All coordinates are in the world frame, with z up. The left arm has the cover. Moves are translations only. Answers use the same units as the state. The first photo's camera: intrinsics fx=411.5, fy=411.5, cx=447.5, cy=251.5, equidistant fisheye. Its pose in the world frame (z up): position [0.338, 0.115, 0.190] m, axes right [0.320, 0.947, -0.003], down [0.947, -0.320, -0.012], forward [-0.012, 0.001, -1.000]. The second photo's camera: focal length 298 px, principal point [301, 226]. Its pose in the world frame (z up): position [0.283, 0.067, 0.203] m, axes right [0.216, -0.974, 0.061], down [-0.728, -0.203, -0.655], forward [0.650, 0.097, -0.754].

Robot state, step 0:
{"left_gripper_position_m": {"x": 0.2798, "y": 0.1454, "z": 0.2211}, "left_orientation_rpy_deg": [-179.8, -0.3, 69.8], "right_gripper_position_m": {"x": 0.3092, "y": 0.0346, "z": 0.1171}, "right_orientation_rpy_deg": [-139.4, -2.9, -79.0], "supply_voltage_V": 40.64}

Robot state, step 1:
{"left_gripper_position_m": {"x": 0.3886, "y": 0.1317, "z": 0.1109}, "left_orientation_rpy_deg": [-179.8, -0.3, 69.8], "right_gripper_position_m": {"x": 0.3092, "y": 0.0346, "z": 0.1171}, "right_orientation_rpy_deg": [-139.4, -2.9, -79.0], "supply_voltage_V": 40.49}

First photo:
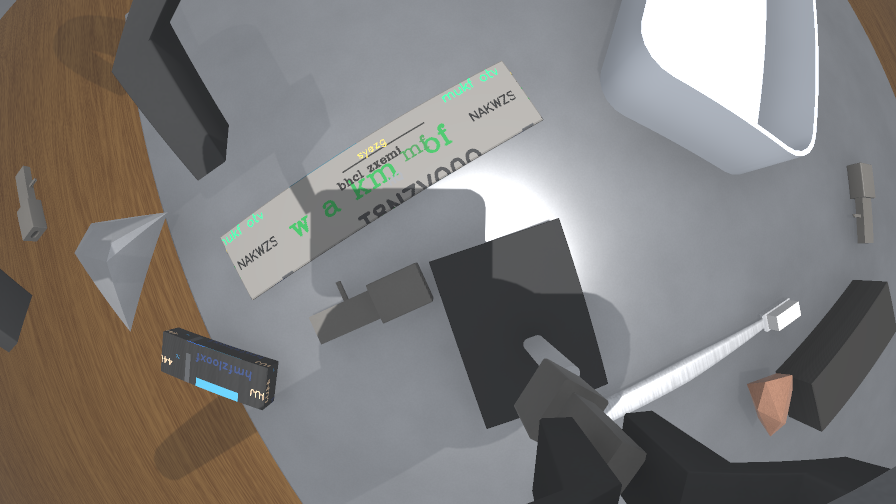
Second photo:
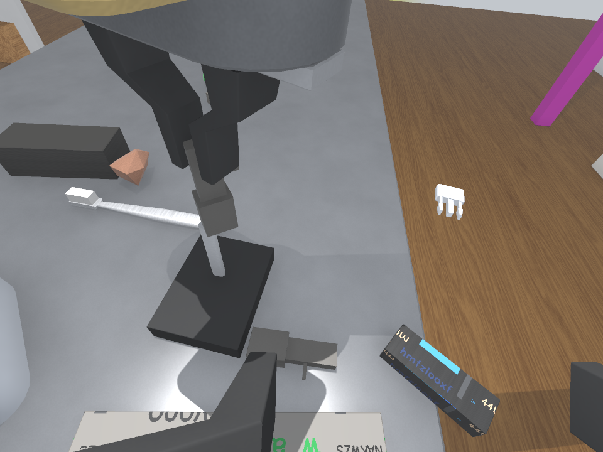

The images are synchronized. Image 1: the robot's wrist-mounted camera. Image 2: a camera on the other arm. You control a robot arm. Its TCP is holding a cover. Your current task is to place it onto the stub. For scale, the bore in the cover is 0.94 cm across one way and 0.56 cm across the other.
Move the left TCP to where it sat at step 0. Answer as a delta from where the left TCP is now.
{"x": -0.1088, "y": 0.0137, "z": 0.1102}

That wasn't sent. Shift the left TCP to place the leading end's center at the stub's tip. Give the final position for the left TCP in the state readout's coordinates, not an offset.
{"x": 0.3858, "y": 0.1389, "z": 0.1106}

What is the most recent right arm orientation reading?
[-139.4, -2.9, -79.0]
